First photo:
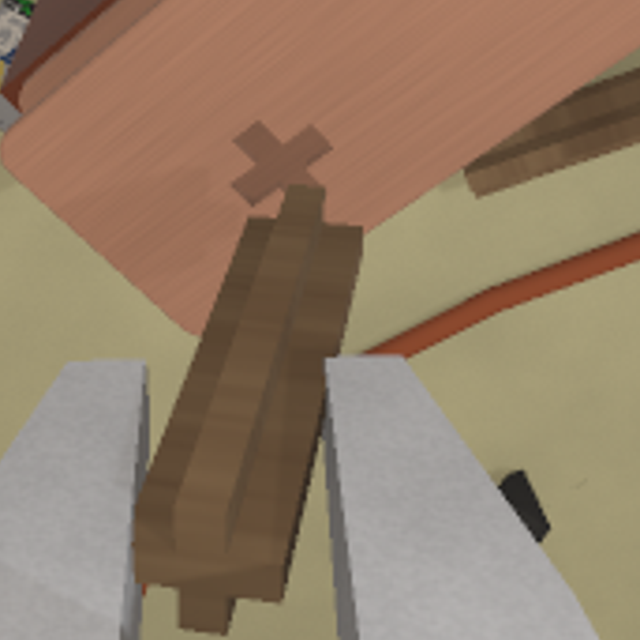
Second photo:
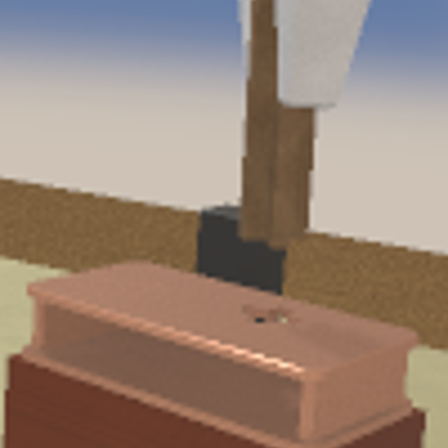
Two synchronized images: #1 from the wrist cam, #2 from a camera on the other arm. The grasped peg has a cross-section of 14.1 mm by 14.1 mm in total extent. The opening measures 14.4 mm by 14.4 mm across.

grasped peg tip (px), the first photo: (305, 236)
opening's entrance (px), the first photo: (280, 166)
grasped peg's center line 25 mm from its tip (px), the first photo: (269, 353)
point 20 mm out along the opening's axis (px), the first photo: (277, 252)
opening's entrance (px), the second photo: (270, 314)
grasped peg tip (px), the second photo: (272, 235)
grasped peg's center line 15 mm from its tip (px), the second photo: (277, 169)
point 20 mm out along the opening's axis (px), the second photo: (278, 224)
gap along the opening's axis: 16.7 mm
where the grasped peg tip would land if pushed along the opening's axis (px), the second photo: (266, 310)
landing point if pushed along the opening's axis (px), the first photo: (306, 166)

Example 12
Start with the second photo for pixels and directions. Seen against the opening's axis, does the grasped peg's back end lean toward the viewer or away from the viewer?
toward

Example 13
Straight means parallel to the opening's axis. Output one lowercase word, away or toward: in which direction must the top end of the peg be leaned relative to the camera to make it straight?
away

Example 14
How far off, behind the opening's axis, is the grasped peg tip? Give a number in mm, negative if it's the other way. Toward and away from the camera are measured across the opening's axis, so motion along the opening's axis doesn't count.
3.2

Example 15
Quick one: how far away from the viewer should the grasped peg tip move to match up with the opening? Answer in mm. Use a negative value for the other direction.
-3.2

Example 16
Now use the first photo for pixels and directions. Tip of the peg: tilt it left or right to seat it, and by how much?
Left by 8.5°

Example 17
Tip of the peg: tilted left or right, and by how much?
Right by 8.5°
